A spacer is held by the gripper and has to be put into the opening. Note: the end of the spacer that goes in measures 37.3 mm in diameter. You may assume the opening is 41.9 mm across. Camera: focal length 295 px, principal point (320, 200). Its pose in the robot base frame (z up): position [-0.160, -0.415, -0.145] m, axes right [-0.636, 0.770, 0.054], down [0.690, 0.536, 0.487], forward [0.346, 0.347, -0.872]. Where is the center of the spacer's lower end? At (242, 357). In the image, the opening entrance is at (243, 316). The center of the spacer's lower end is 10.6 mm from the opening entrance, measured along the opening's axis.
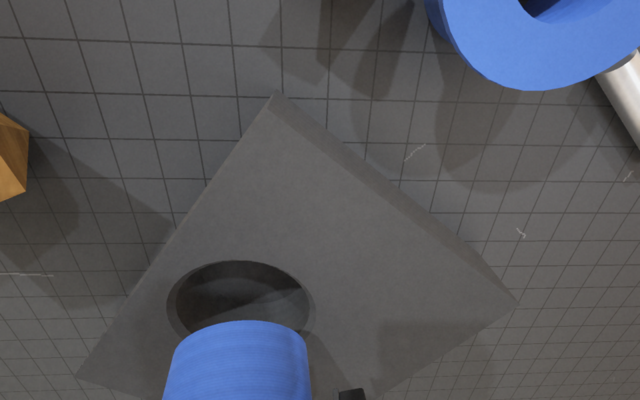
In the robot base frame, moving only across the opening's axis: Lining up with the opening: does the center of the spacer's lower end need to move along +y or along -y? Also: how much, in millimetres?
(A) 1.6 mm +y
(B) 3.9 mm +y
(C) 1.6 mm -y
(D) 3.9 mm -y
D

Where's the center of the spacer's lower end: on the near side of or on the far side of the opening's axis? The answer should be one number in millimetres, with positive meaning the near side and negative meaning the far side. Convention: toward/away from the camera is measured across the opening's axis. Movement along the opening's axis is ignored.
-4.4

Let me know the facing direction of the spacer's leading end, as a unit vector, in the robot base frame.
[-0.03, -0.14, -0.99]

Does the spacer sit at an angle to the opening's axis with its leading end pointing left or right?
Left

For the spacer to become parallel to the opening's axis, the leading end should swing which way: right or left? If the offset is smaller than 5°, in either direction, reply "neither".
Right

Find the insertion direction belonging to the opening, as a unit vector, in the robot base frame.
[0.00, 0.00, -1.00]

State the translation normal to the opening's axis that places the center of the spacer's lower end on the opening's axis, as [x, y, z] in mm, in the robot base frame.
[-3.0, -3.9, 0.0]

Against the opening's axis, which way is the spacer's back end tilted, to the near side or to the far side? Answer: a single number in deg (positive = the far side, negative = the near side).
5

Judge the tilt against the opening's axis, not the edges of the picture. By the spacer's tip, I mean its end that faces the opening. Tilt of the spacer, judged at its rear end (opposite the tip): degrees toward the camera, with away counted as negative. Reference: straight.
-5°

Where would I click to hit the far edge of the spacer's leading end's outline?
(235, 387)

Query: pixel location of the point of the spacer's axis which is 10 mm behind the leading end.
(240, 396)

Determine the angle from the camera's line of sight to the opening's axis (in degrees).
51°

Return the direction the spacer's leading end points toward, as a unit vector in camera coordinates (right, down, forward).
[-0.14, -0.58, 0.80]

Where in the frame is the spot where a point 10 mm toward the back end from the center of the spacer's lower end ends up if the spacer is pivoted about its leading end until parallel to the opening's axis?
(236, 394)

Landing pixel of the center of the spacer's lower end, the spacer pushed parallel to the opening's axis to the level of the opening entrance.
(248, 326)
